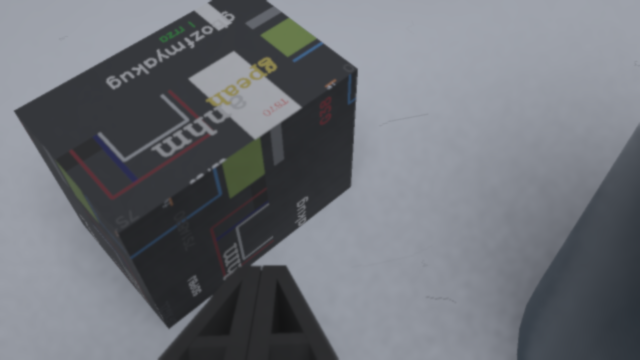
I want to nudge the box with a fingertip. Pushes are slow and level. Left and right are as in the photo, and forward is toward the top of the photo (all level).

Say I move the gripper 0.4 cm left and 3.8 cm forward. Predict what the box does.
It slides, and turns counterclockwise by about 20° (seen from above).

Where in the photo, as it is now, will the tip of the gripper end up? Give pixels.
(256, 146)

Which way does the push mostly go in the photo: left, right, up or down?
up

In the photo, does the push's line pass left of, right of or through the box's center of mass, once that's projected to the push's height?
Right of it
